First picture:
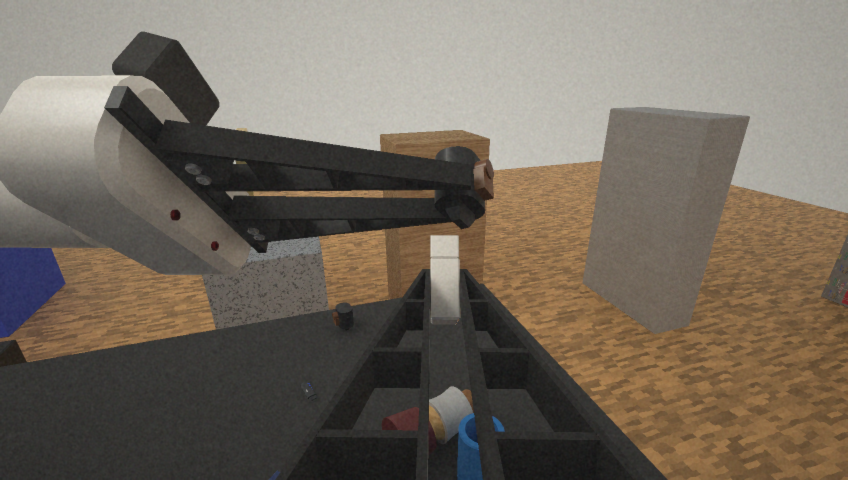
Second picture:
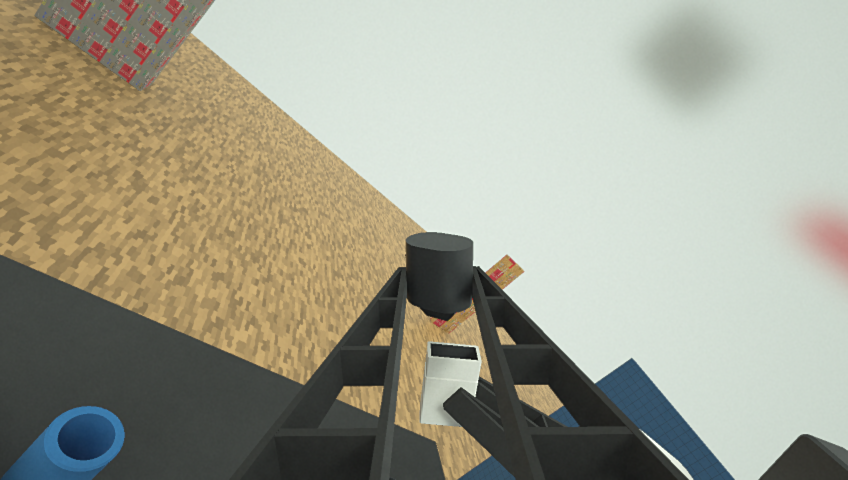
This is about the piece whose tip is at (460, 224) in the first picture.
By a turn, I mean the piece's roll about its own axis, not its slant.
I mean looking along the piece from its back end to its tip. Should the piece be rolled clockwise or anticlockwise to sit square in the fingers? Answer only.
Anticlockwise
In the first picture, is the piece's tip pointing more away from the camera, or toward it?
Toward
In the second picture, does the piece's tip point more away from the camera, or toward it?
Away
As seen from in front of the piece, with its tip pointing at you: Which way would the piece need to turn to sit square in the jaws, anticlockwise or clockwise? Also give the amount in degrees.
29° clockwise
